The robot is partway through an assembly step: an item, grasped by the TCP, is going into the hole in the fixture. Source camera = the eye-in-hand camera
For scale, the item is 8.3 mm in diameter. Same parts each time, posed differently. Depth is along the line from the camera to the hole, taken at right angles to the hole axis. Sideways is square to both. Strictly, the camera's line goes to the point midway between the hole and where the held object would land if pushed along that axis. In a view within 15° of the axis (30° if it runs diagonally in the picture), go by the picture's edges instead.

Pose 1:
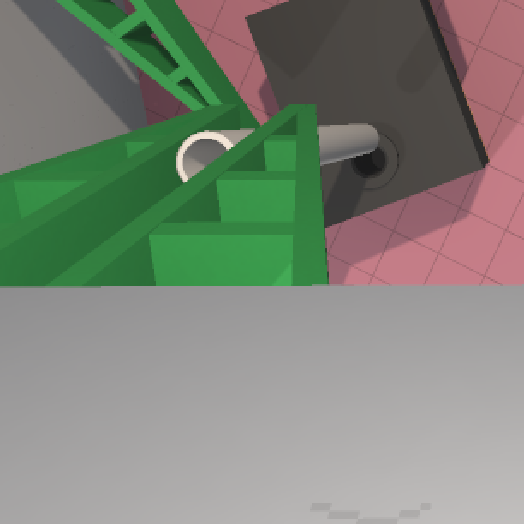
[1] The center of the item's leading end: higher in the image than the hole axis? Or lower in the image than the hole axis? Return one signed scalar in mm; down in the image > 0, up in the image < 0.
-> -6.3
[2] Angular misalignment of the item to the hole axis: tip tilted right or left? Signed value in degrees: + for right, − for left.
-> -1
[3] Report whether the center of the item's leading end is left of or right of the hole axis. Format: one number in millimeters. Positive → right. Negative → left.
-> +0.2
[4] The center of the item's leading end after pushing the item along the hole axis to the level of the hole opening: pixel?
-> (369, 138)

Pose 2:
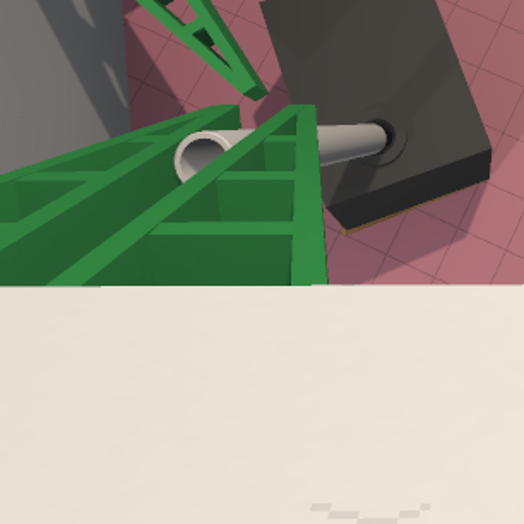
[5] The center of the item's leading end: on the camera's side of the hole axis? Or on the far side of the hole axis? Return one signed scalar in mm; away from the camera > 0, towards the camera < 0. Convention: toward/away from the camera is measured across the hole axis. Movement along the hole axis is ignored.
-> -1.0
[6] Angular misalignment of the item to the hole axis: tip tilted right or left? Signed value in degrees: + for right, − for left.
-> +10
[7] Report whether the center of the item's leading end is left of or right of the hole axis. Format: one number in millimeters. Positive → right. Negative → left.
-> -1.5
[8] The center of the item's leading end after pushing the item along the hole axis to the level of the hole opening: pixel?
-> (372, 141)
